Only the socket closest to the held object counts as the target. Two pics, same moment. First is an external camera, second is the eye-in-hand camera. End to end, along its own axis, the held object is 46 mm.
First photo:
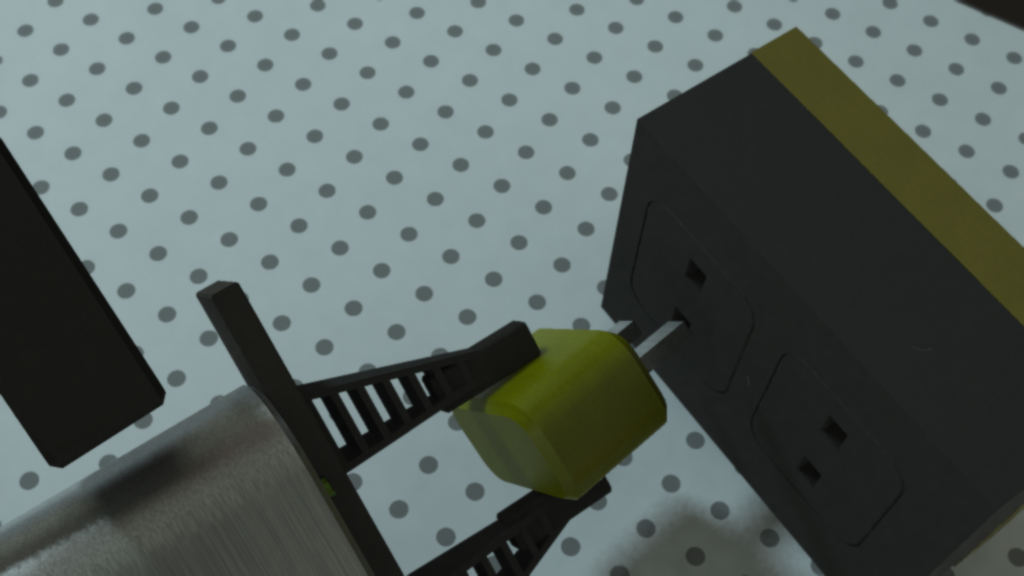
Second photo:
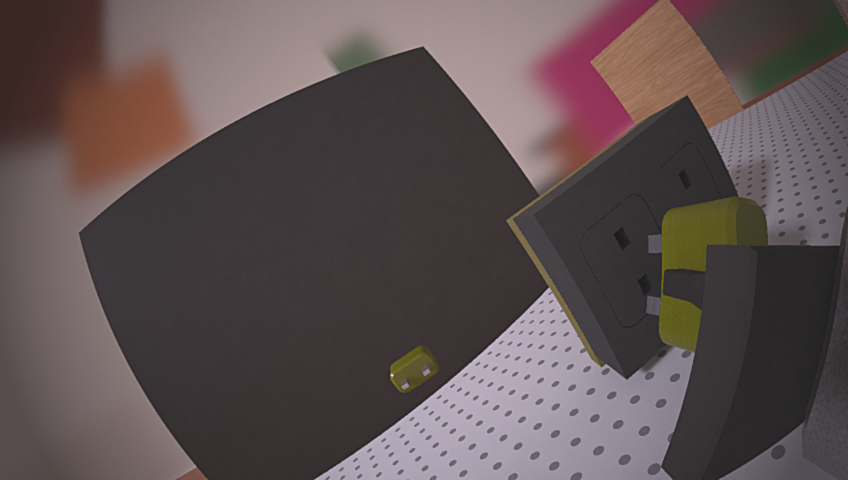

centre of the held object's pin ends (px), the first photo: (656, 327)
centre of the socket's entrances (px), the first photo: (688, 300)
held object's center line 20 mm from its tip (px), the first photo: (592, 379)
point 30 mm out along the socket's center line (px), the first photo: (581, 368)
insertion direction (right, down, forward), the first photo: [0.82, -0.49, 0.31]
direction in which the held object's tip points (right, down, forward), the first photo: [0.74, -0.57, 0.35]
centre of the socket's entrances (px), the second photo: (635, 261)
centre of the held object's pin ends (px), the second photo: (651, 274)
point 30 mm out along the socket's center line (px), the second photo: (685, 268)
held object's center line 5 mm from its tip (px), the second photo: (659, 274)
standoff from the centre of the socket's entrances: 8.1 mm
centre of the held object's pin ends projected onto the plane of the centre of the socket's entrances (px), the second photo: (639, 272)
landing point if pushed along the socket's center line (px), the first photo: (683, 309)
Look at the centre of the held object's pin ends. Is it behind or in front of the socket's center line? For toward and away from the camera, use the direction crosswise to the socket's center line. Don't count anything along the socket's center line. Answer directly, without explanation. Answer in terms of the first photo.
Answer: behind
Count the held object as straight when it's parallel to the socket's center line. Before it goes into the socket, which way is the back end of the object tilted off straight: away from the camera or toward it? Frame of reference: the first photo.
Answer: The back end is tilted 1.9° toward the camera.
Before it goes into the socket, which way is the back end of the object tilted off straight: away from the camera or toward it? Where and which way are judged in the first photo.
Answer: The back end is tilted 1.9° toward the camera.
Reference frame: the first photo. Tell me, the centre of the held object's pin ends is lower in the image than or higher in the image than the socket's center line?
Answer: lower
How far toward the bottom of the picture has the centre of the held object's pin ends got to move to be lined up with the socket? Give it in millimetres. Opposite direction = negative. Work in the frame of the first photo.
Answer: -1.1
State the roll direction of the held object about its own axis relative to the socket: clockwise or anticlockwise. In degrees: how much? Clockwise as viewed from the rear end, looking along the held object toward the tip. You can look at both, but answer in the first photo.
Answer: clockwise, 35.3°
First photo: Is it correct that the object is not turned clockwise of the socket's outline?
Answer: No
